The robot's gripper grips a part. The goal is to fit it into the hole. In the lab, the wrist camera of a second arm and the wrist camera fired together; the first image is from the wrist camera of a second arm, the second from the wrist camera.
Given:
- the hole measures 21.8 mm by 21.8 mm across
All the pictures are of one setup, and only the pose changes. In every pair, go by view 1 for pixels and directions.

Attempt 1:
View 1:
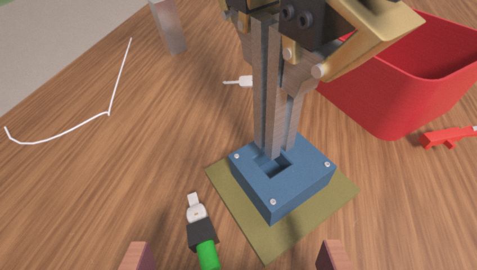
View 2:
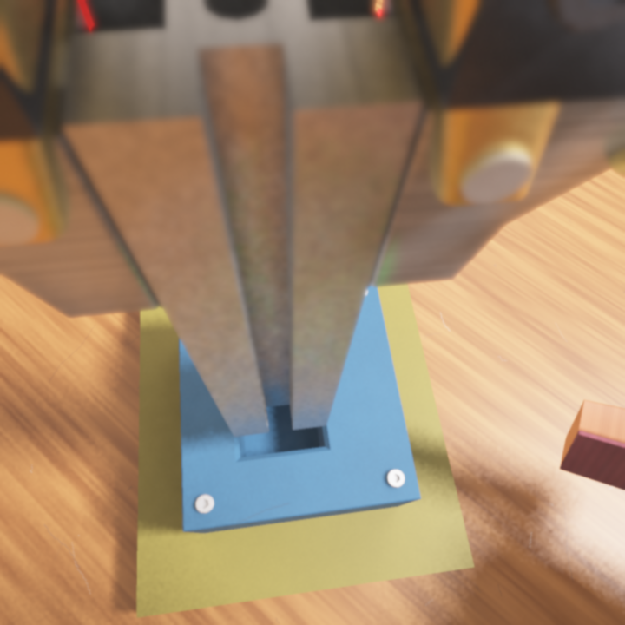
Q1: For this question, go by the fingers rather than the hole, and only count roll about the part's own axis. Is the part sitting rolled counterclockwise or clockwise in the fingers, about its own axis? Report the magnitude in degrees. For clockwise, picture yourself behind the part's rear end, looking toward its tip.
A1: 0.0 deg

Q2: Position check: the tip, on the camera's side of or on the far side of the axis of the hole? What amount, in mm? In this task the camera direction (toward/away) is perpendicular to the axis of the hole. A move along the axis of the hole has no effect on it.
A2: 0 mm

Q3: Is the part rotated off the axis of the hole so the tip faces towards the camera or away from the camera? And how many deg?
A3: 0.0 deg

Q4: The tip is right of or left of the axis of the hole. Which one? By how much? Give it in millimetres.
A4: 0 mm

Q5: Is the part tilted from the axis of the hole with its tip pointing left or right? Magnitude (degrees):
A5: 0.0 deg

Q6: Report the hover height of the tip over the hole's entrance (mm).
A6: 21 mm

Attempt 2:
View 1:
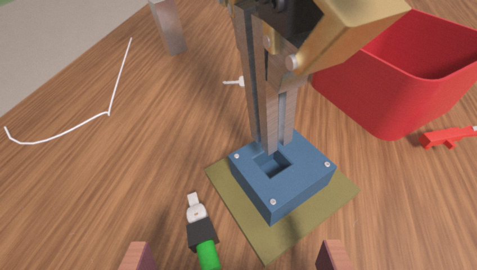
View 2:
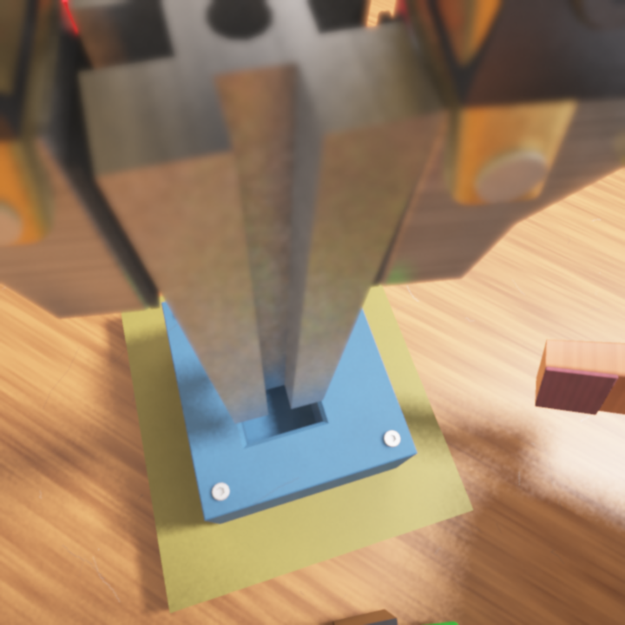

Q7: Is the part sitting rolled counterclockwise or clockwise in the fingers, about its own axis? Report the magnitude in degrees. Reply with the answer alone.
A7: Counterclockwise, 8.5 deg

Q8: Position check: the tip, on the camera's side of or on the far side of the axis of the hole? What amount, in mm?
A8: 0 mm

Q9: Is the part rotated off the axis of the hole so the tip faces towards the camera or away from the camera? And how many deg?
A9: Away, 2.8 deg

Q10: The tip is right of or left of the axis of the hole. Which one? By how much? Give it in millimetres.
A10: Left, 2 mm

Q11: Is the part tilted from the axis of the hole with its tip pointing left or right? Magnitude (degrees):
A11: Right, 2.8 deg

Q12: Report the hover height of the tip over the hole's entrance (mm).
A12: 28 mm

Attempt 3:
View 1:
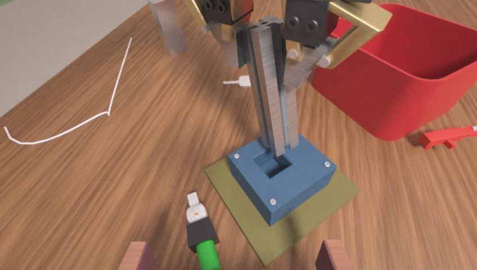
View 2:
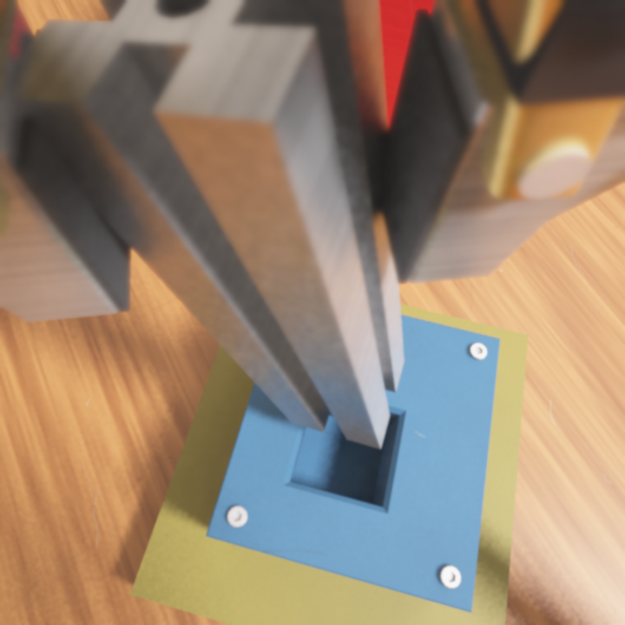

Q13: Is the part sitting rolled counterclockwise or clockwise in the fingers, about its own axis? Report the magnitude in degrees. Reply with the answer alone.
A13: Clockwise, 26.1 deg

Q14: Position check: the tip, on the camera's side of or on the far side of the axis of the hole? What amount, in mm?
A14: Far side, 9 mm

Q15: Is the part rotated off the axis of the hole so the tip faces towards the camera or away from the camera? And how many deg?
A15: Towards, 8.3 deg

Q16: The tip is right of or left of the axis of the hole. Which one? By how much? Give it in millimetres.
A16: Right, 5 mm

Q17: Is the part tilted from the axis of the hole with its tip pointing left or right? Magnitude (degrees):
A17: Right, 10.0 deg

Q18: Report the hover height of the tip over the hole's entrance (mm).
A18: 12 mm

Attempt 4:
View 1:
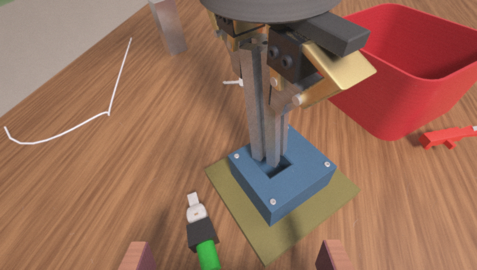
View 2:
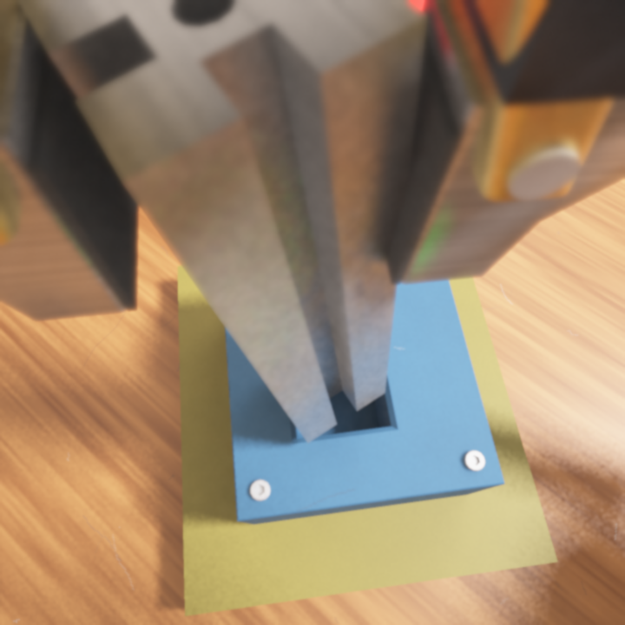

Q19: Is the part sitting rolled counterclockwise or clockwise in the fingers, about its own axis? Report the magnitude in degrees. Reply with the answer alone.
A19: Counterclockwise, 24.5 deg

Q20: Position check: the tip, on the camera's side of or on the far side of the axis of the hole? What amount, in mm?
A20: Far side, 3 mm

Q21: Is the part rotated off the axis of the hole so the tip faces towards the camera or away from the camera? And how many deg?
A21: Towards, 4.0 deg

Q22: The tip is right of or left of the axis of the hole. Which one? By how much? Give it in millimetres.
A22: Left, 2 mm

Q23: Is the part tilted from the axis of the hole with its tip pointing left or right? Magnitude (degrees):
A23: Right, 3.6 deg

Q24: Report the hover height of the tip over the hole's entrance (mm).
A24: 6 mm

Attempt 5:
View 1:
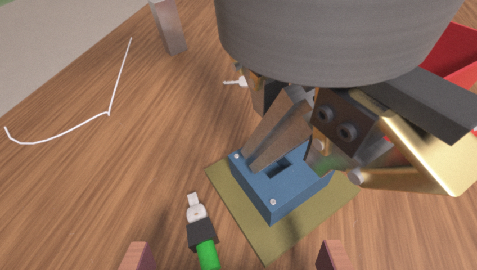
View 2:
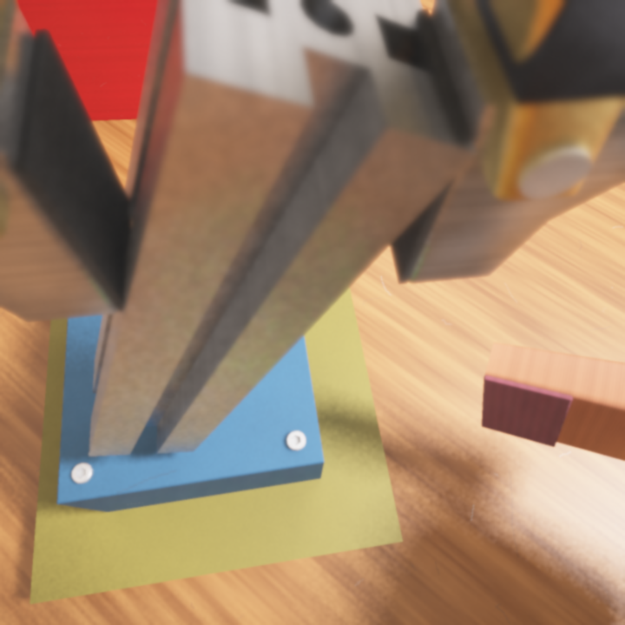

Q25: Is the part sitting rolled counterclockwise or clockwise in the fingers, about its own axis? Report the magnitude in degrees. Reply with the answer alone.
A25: Counterclockwise, 0.3 deg

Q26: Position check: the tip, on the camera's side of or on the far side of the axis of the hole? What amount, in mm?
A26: Camera's side, 4 mm

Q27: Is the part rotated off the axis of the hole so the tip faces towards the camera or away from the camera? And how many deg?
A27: Away, 18.7 deg

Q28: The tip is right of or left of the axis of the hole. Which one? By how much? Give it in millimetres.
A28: Left, 11 mm

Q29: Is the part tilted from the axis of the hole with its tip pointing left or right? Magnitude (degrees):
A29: Left, 16.0 deg

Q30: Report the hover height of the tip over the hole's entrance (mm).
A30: 11 mm

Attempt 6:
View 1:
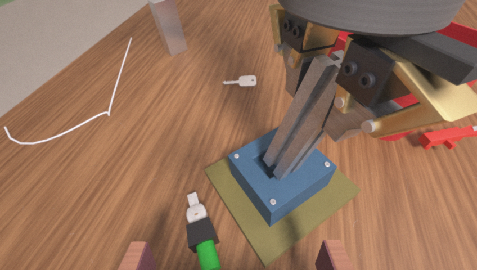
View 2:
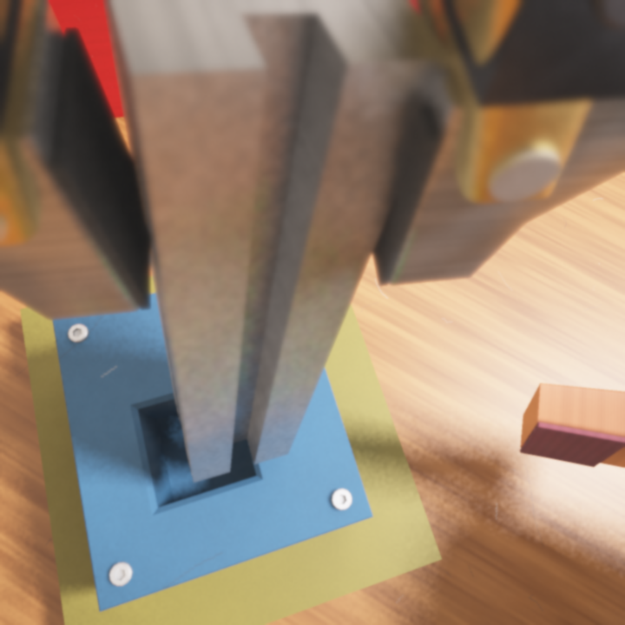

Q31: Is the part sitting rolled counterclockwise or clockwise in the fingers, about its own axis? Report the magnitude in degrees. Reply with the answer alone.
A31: Counterclockwise, 11.6 deg

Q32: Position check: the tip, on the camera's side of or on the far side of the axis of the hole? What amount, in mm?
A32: Camera's side, 5 mm

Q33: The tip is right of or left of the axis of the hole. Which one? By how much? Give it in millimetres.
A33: Right, 7 mm

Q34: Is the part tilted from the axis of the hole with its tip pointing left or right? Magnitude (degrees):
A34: Left, 14.4 deg

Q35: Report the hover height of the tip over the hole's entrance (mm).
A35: 5 mm
